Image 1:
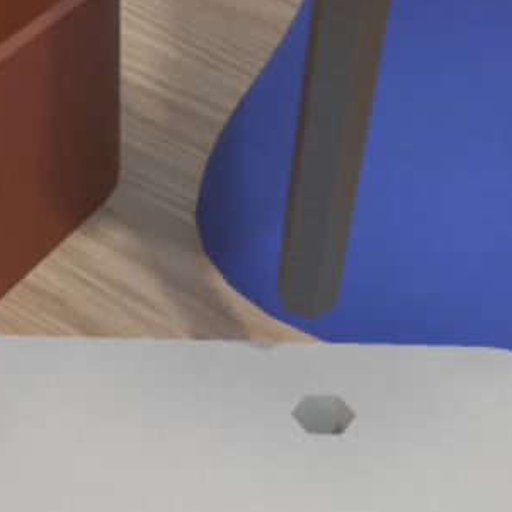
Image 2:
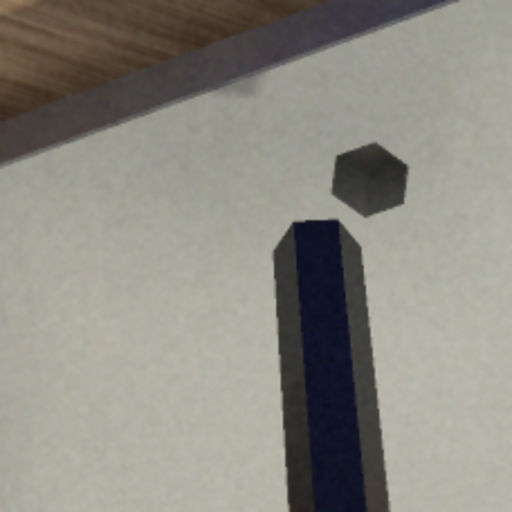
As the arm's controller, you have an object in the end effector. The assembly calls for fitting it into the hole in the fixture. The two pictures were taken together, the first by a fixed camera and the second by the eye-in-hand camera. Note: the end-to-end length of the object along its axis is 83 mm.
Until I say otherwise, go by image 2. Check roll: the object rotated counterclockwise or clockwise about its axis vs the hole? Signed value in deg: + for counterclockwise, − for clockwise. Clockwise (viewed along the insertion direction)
-22

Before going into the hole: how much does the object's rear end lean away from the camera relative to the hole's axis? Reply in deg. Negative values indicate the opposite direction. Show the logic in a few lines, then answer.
Leading end at (316, 245)
20 mm back along its center line: (330, 410)
If it were straight, that would be at (299, 363)
The difference has a component of 46.8 px away from the camera
At about 10.77 px/mm, that's 46.8 / 10.77 = 4.3 mm
Its rear end leans asin(4.3 / 20) = 12° that way, so its leading end points towards the camera
Answer: 12

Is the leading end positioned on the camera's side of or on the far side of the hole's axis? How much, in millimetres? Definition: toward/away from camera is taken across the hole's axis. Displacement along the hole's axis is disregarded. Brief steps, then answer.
Image 2: leading end at (316, 245), hole at (370, 180)
Image 1: leading end at (305, 295), hole at (323, 414)
Let g be the gap along the axis, d the offset away from image 2's camera, and s the offset to the right in image 2
s ≈ -4.0 mm
In image 2 it looks 6.2 mm out along the axis: 0.43 g + 0.9 d + 0.02 s = 6.2
In image 1 it looks 13.5 mm out along the axis: 0.74 g - 0.62 d - 0.26 s = 13.5
Solving: g = 16.2 mm, d = -0.8 mm
Answer: camera's side, 0.8 mm

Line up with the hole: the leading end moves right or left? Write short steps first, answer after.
Leading end at (316, 245), hole at (370, 180)
Gap along the axis ≈ 16.1 mm
Pushed straight in, it lands at (328, 167)
Its miss has a component of 42.8 px left
Scale that way ≈ 10.68 px/mm
Offset = 42.8 / 10.68 = 4.0 mm
Answer: right
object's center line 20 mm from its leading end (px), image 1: (322, 184)
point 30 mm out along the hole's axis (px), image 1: (342, 212)
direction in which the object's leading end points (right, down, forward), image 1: [-0.09, 0.64, 0.76]
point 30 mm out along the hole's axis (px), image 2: (353, 339)
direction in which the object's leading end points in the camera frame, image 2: [-0.15, -0.71, 0.69]
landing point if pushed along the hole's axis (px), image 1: (297, 399)
